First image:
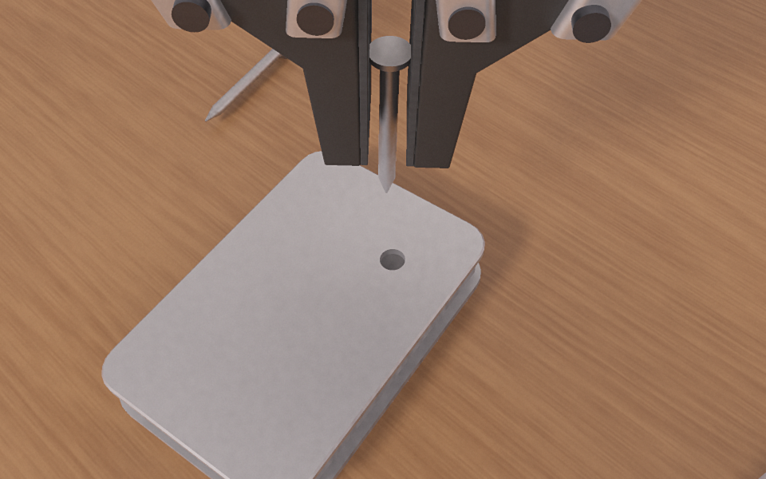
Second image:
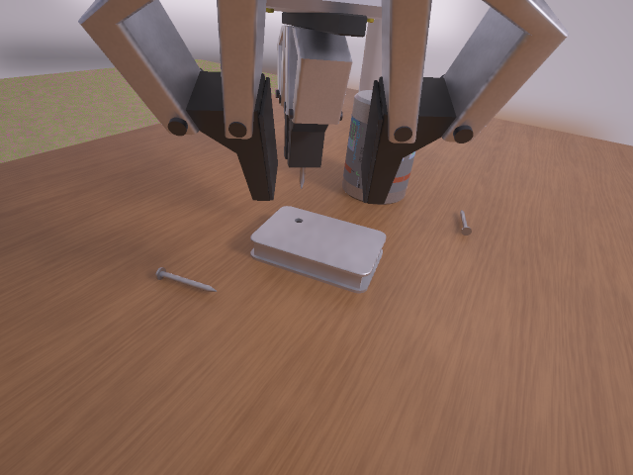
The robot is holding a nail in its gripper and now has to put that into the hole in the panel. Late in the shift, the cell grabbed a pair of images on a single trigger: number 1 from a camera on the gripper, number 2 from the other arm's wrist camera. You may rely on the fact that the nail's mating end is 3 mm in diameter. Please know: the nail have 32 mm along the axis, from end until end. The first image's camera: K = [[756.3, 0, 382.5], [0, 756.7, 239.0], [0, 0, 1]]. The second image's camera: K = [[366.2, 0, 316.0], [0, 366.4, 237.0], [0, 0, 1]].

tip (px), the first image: (386, 192)
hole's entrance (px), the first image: (392, 259)
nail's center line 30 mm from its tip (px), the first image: (389, 63)
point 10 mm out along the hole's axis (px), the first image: (391, 230)
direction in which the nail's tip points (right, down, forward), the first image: [-0.01, 0.58, 0.82]
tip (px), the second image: (301, 188)
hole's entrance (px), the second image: (298, 220)
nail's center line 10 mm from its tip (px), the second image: (302, 172)
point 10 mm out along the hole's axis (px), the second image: (299, 205)
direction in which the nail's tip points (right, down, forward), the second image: [-0.08, 0.86, 0.51]
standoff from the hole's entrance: 21.6 mm
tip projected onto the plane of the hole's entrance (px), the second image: (298, 221)
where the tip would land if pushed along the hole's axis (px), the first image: (389, 259)
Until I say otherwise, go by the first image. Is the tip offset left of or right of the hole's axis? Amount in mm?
left, 0.7 mm
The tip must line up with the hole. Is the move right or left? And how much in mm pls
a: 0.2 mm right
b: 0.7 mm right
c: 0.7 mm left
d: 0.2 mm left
b
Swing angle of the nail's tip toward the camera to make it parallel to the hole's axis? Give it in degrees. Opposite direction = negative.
0.1
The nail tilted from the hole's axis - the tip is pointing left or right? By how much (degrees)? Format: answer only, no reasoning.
left, 2.4°
